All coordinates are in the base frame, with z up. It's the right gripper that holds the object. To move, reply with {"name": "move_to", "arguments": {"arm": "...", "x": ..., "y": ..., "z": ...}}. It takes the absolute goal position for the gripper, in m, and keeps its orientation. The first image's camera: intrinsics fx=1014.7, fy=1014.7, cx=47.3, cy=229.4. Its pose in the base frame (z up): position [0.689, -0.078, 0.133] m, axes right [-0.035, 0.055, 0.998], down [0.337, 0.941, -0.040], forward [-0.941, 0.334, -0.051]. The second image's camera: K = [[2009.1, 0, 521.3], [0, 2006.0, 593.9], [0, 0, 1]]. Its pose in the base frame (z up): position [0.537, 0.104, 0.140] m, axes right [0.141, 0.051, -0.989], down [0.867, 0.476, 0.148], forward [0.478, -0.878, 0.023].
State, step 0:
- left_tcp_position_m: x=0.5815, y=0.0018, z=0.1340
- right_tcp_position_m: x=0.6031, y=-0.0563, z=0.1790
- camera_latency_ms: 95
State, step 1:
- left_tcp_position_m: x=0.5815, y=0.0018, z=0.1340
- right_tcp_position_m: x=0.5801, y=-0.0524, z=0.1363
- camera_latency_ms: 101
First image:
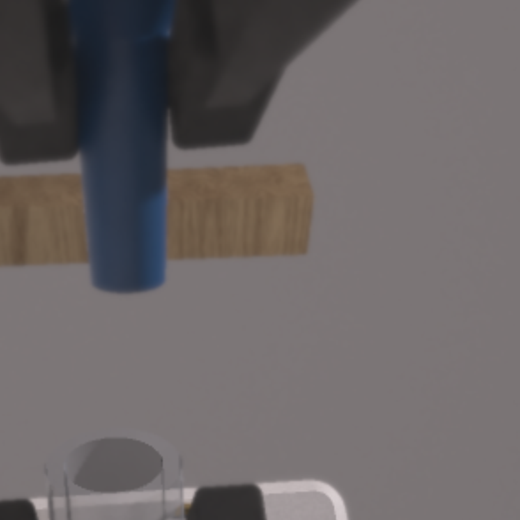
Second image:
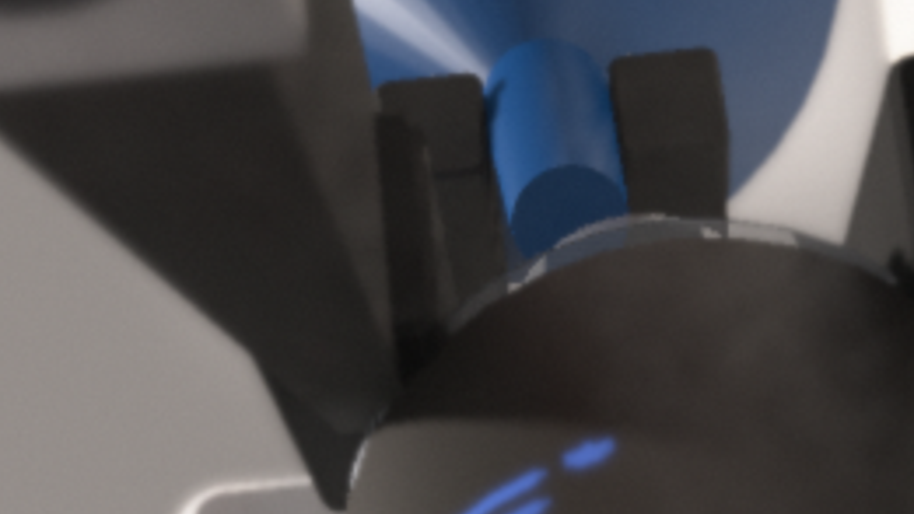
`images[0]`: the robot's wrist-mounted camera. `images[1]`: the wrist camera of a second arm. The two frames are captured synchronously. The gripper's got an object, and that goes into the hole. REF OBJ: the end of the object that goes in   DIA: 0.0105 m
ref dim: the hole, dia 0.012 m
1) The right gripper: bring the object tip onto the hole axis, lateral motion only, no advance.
{"name": "move_to", "arguments": {"arm": "right", "x": 0.5806, "y": -0.0523, "z": 0.1333}}
